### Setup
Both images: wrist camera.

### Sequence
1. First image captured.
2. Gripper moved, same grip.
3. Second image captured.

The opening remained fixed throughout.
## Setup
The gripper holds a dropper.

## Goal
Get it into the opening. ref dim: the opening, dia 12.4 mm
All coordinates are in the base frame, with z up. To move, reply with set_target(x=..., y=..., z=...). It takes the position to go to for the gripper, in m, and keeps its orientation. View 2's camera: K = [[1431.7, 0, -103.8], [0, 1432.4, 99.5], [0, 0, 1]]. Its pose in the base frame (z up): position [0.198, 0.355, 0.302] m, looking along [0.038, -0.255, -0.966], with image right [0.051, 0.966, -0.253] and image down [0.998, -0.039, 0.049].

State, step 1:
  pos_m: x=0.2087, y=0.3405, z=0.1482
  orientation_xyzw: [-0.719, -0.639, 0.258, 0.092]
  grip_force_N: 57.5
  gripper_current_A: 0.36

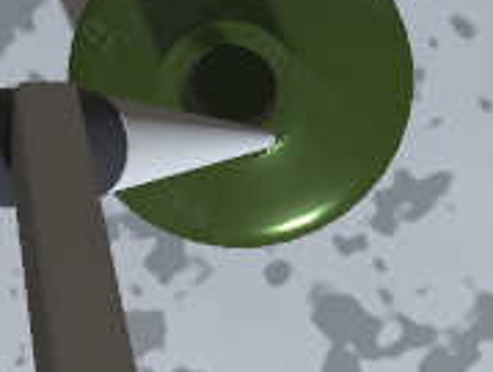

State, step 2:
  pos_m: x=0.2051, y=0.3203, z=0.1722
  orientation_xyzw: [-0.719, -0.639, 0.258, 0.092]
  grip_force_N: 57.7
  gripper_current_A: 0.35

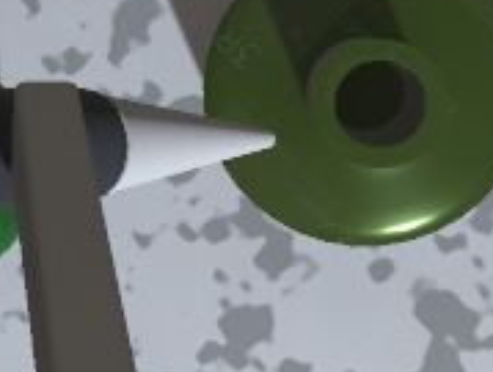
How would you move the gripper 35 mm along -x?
set_target(x=0.1701, y=0.3203, z=0.1722)
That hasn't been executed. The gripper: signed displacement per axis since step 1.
x=-0.0036, y=-0.0202, z=0.0240
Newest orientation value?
[-0.719, -0.639, 0.258, 0.092]
